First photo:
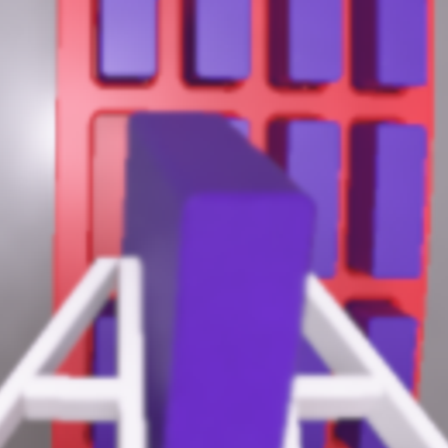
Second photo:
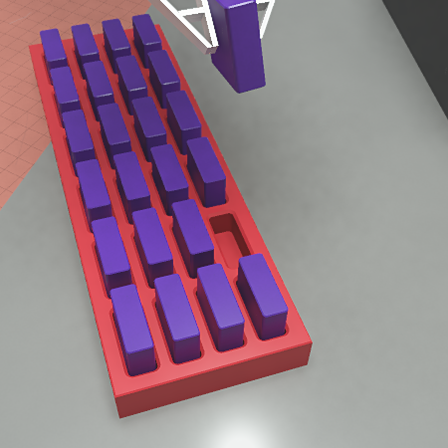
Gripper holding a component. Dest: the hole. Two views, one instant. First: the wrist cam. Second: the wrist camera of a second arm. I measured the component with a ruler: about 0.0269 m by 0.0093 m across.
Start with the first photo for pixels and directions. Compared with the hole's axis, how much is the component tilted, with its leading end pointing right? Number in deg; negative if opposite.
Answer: -5
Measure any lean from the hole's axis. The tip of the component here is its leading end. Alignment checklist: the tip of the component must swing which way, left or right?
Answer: right
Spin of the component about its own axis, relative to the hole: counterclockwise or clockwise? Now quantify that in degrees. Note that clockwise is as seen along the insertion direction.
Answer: 0°
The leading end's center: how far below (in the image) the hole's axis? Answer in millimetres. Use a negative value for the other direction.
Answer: 0.4
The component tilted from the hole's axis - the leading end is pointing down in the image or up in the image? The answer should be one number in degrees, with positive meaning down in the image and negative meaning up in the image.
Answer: -14
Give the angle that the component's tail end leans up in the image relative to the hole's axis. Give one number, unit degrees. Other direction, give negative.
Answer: -14
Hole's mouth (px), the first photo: (122, 192)
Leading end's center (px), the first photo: (168, 248)
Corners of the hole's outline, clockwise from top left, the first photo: (94, 113), (153, 114), (150, 270), (92, 270)
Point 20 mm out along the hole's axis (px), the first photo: (129, 200)
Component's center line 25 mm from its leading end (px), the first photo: (233, 373)
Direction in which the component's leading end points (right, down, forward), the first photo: [-0.08, -0.32, 0.94]
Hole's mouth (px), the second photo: (230, 238)
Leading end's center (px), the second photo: (237, 73)
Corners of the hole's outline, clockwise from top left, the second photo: (207, 216), (231, 210), (255, 261), (229, 268)
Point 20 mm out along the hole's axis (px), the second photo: (232, 203)
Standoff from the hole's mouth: 77.9 mm
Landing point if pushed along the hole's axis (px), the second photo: (230, 237)
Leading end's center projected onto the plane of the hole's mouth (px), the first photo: (124, 194)
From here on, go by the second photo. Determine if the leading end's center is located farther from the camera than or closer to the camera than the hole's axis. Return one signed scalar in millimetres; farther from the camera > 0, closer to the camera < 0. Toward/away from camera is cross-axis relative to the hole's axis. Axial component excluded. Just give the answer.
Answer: 0.3
